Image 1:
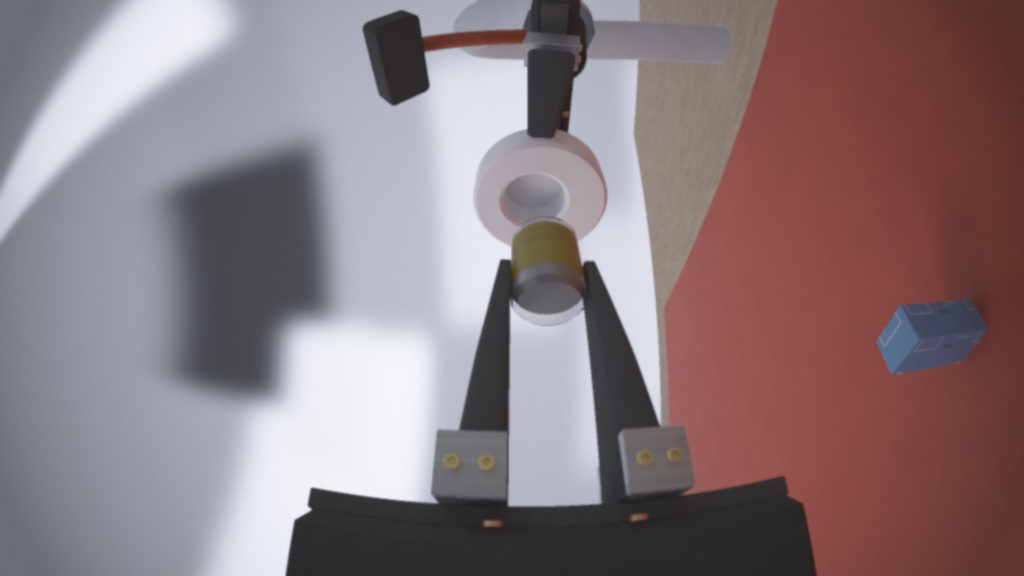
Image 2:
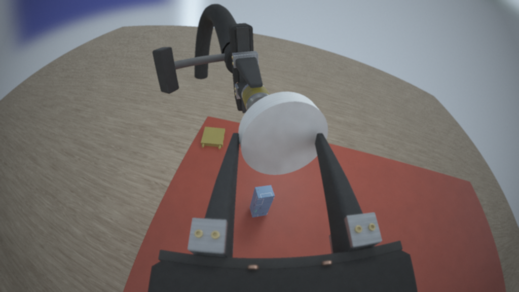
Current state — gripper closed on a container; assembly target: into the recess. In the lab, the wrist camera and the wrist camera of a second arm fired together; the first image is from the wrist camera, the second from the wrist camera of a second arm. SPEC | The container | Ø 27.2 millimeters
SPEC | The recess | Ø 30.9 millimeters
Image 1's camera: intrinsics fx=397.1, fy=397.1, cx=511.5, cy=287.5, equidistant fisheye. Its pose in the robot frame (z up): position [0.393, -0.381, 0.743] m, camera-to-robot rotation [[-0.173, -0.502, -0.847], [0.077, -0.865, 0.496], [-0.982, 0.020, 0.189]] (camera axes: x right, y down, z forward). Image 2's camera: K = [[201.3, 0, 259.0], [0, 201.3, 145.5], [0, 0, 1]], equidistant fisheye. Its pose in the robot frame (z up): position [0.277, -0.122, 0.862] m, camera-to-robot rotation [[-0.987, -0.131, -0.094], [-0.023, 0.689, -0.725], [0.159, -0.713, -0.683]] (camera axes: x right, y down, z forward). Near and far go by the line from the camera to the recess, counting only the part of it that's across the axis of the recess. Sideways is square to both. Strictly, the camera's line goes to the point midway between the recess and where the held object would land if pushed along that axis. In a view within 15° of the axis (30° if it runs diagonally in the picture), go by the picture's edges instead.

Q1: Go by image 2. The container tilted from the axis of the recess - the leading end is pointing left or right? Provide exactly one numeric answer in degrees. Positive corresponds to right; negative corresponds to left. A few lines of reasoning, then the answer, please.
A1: Leading end at [261, 108]
30 mm back along its center line: [254, 95]
If it were straight, that would be at [255, 94]
The difference has a component of 0.7 px left
At about 0.94 px/mm, that's 0.7 / 0.94 = 0.7 mm
Its back end leans asin(0.7 / 30) = 1° that way, so its leading end points right
=> 1
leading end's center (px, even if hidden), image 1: [544, 239]
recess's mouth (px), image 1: [534, 201]
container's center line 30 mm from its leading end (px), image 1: [548, 292]
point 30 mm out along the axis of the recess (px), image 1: [536, 241]
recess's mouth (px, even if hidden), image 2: [278, 126]
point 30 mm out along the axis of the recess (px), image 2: [269, 108]
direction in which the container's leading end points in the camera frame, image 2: [0.22, 0.61, -0.76]
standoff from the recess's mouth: 36.8 mm
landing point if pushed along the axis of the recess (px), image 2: [270, 129]
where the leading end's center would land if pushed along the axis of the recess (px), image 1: [539, 190]
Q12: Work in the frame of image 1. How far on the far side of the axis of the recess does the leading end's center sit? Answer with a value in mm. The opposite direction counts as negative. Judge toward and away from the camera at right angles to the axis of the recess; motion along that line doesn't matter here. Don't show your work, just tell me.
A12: -6.4
